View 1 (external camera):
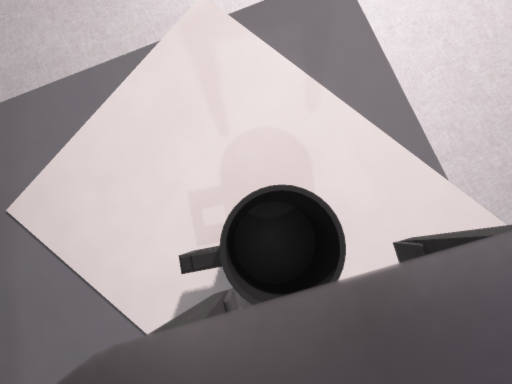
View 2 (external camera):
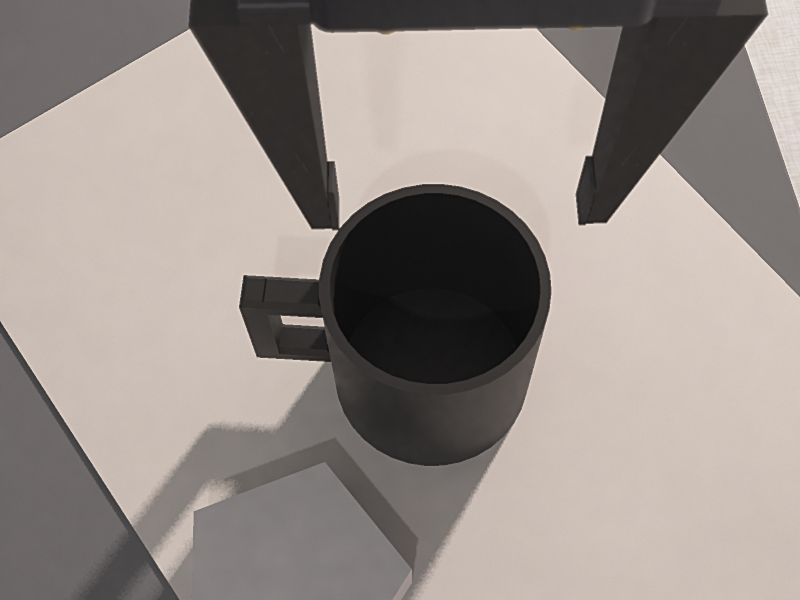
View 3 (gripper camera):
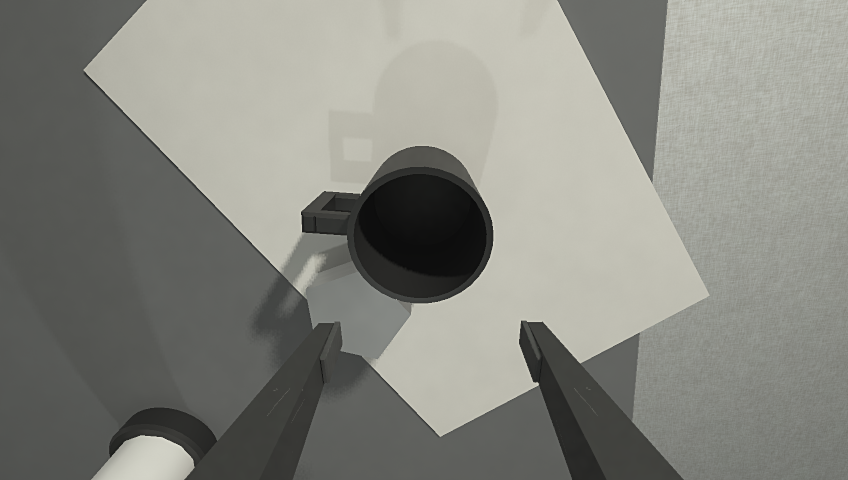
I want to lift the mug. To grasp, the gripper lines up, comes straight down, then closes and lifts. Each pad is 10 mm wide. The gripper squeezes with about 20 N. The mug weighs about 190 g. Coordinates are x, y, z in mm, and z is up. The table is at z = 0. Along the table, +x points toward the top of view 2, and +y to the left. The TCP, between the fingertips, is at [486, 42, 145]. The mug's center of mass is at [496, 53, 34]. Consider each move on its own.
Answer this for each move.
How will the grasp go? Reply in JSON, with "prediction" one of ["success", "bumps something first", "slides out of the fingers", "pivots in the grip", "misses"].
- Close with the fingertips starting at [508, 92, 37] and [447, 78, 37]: {"prediction": "success"}
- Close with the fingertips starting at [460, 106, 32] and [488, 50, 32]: {"prediction": "success"}
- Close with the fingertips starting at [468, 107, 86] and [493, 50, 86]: {"prediction": "misses"}
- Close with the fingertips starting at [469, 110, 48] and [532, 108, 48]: {"prediction": "success"}
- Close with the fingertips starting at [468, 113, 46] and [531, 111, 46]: {"prediction": "success"}
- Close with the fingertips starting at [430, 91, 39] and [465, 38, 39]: {"prediction": "bumps something first"}
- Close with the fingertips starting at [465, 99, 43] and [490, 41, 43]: {"prediction": "success"}
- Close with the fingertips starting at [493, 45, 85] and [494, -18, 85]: {"prediction": "misses"}
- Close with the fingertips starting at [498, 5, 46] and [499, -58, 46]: {"prediction": "bumps something first"}
